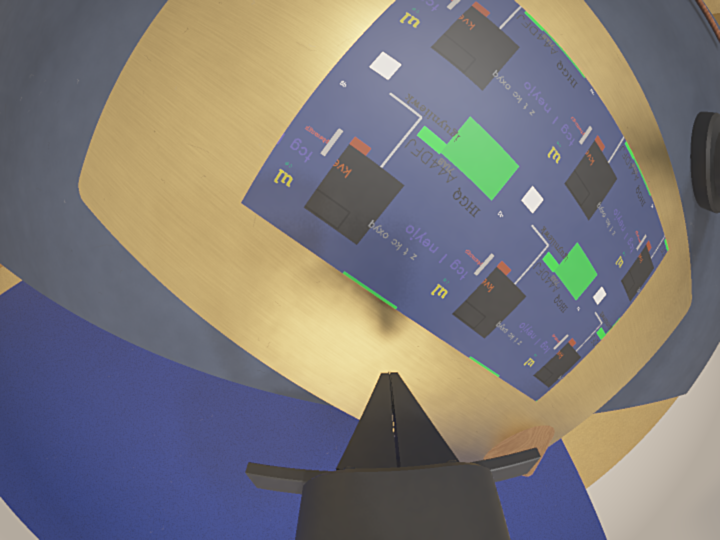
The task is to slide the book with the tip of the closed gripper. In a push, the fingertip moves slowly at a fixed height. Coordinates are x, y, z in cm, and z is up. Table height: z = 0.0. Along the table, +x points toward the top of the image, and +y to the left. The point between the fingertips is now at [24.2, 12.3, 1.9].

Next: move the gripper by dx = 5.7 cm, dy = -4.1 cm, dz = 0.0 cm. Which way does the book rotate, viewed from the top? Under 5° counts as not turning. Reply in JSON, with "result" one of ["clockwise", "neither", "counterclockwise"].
{"result": "neither"}

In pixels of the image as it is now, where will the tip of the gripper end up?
[483, 282]

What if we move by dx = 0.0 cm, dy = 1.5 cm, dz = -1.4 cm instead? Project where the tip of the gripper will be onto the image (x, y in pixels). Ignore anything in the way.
[361, 359]

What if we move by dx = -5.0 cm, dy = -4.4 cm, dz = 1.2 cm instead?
[452, 437]

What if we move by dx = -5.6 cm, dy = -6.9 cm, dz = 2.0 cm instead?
[486, 447]
